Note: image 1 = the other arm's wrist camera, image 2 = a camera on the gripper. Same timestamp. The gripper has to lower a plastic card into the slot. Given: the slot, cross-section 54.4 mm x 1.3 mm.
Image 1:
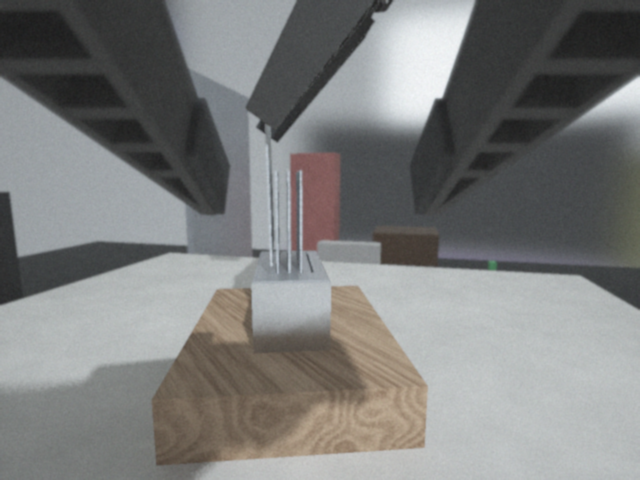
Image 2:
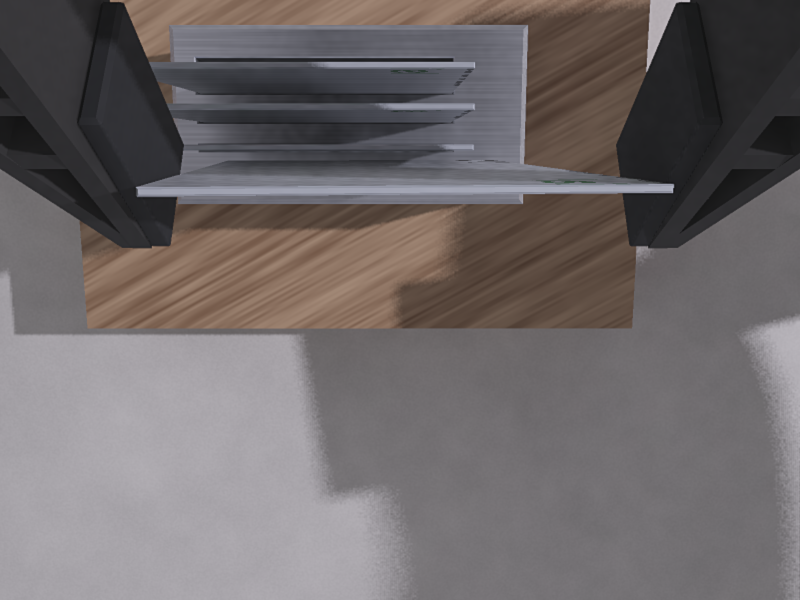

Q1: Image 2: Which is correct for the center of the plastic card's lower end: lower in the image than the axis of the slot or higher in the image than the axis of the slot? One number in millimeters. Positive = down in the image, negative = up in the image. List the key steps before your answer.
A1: Tip at x=362, y=162, slot at x=324, y=61
Gap along the axis ≈ 8.3 mm
Pushed straight in, it lands at x=364, y=161
Its miss has a component of 100.7 px down in the image
Scale that way ≈ 4.82 px/mm
Offset = 100.7 / 4.82 = 20.9 mm
Answer: 20.9
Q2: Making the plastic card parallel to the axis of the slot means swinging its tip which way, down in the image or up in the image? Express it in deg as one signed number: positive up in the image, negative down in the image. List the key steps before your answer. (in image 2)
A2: Tip at x=362, y=162
50 mm back along its center line: x=383, y=173
If it were straight, that would be at x=345, y=168
The difference has a component of 5.7 px down in the image
At about 7.05 px/mm, that's 5.7 / 7.05 = 0.8 mm
Its top leans asin(0.8 / 50) = 1° that way, so its tip points up in the image
Answer: -1
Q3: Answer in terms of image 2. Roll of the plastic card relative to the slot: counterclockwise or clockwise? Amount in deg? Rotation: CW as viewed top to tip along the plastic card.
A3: 0°
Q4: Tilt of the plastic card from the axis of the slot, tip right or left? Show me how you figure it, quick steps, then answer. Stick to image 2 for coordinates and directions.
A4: Tip at x=362, y=162
50 mm back along its center line: x=383, y=173
If it were straight, that would be at x=345, y=168
The difference has a component of 37.3 px right
At about 6.97 px/mm, that's 37.3 / 6.97 = 5.4 mm
Its top leans asin(5.4 / 50) = 6° that way, so its tip points left
Answer: Left
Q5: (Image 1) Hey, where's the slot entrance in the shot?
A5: x=309, y=261
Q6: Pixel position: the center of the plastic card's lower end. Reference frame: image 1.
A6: x=272, y=250
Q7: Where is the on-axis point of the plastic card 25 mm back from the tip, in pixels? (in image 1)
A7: x=271, y=205
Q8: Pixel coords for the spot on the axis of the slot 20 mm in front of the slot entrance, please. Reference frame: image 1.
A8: x=309, y=227
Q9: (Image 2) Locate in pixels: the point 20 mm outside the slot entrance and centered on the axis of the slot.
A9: x=314, y=49
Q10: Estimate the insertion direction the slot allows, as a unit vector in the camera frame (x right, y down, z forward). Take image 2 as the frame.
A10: [0.00, -0.19, 0.98]
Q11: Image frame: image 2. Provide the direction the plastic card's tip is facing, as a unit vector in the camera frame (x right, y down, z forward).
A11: [-0.11, -0.20, 0.97]
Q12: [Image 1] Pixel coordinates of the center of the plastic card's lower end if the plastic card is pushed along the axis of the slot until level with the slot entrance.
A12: x=273, y=264
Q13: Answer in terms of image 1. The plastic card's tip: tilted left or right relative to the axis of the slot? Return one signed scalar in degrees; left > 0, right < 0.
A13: -1
